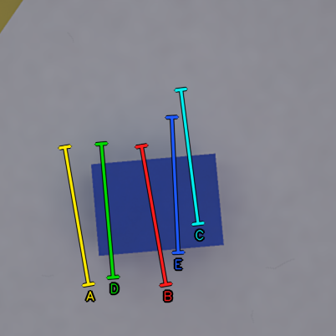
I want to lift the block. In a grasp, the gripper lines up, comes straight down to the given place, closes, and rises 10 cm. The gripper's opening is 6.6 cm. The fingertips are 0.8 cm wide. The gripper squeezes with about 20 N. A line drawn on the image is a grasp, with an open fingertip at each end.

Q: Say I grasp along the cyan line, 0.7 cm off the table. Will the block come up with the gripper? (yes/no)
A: no
